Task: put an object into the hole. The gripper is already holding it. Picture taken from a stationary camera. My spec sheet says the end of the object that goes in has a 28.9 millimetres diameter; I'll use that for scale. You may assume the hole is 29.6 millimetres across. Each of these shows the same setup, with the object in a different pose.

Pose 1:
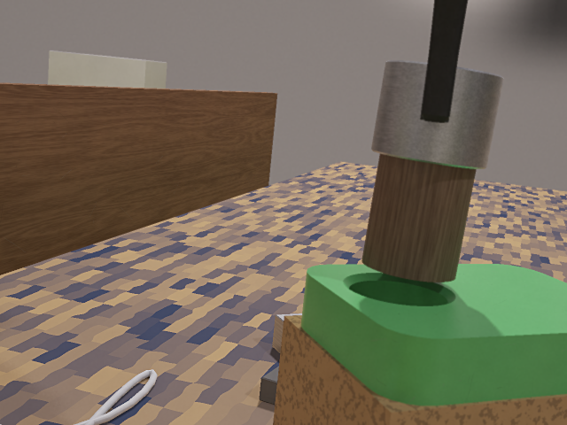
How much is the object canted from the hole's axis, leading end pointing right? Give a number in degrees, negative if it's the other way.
-2
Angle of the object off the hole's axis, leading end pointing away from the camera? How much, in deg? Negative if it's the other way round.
-2
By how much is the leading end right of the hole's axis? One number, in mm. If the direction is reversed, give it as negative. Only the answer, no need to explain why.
2.0
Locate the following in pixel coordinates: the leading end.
(408, 268)

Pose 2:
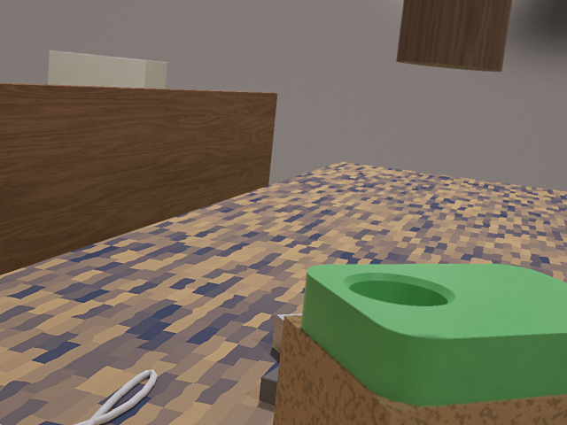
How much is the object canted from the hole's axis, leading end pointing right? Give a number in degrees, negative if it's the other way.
0
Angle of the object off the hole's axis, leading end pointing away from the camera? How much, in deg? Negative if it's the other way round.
0
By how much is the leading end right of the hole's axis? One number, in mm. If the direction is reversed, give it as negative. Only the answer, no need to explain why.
5.5
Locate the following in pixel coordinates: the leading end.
(448, 66)

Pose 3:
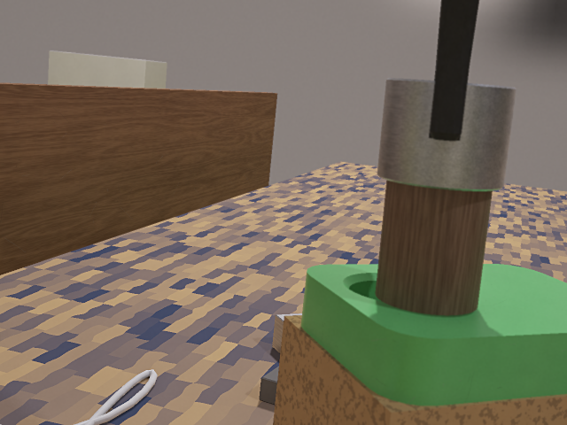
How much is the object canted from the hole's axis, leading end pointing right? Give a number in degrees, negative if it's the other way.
1
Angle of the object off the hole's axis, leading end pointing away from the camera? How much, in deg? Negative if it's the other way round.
0
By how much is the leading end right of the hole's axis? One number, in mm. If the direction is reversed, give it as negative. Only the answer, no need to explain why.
8.1
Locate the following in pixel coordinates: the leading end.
(425, 299)

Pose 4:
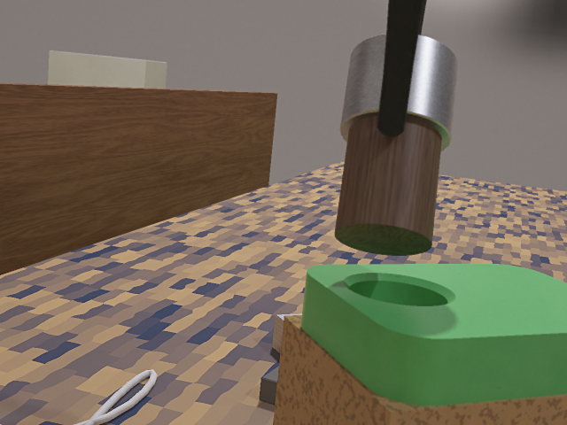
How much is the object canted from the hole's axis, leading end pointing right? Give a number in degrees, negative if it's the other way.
1
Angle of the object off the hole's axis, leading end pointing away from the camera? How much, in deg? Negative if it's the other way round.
-30
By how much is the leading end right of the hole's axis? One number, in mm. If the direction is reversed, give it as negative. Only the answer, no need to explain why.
-6.5
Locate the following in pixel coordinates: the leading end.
(382, 240)

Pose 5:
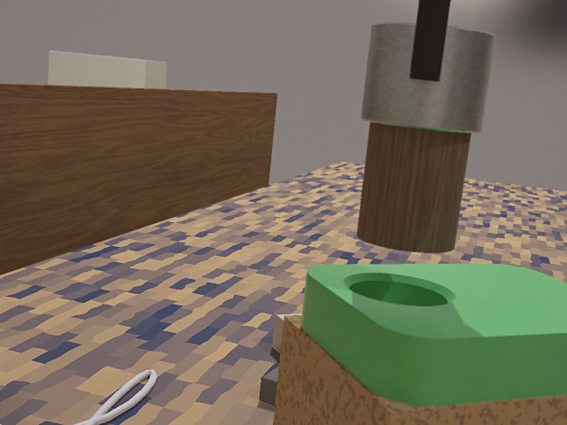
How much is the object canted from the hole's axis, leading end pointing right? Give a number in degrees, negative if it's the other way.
0
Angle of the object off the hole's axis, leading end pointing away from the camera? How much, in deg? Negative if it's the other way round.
0
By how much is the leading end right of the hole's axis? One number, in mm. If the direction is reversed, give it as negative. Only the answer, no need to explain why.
0.0
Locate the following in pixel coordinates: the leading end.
(405, 240)

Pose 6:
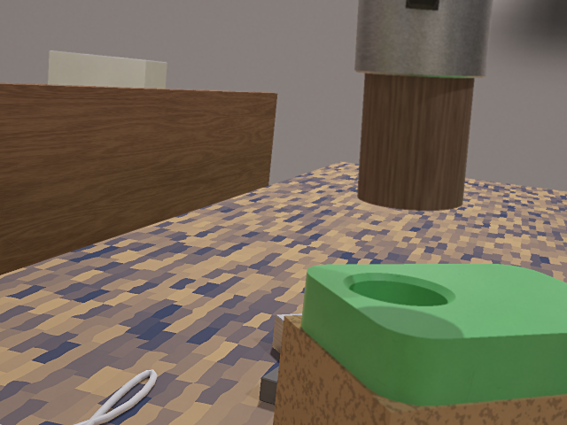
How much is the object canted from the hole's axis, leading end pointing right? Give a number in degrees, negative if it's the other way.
3
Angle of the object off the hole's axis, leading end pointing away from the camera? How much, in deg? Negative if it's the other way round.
3
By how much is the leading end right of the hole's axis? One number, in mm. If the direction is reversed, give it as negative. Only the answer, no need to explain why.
-0.3
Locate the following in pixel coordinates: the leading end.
(409, 199)

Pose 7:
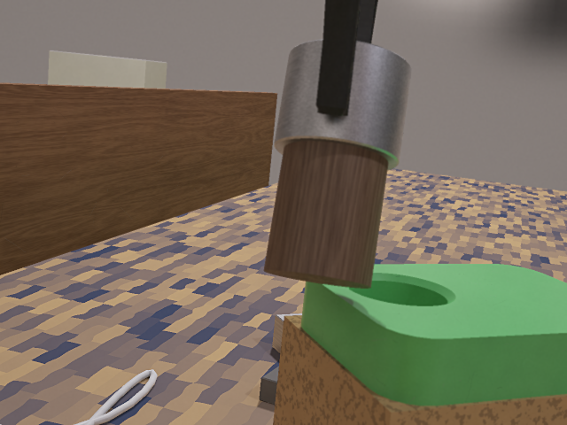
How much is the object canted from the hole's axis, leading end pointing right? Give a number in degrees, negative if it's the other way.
-1
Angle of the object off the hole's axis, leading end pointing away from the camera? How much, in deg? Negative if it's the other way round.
-20
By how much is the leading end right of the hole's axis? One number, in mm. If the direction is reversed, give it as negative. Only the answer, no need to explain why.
-23.1
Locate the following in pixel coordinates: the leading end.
(317, 279)

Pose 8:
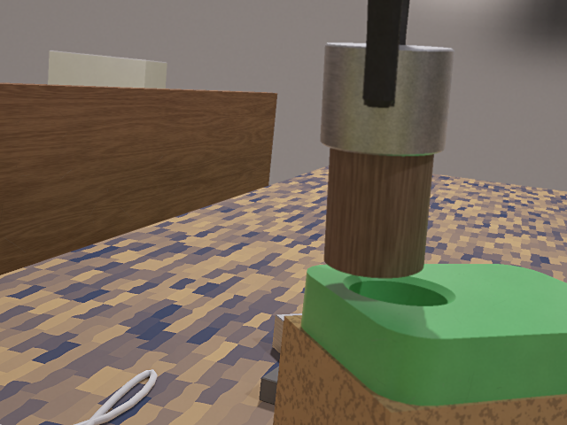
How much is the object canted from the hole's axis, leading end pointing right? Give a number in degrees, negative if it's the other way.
3
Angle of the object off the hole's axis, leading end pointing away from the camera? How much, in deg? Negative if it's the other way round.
5
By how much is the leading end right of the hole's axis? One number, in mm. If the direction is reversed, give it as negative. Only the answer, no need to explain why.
-8.3
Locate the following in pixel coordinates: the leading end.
(373, 261)
